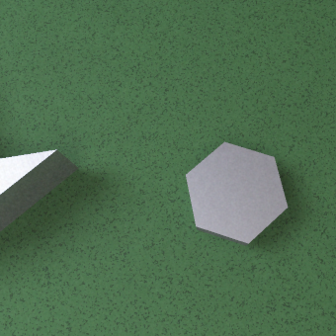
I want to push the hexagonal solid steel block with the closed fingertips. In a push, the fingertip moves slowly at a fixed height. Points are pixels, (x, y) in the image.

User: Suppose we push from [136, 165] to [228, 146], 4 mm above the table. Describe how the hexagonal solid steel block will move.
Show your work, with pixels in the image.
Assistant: In the image, it goes mostly right.
The center of mass is at [235, 193].
The push's line passes above the center of mass.
Pushing right, above the center of mass, turns it clockwise.
Answer: It slides, and turns clockwise by about 10° (seen from above).
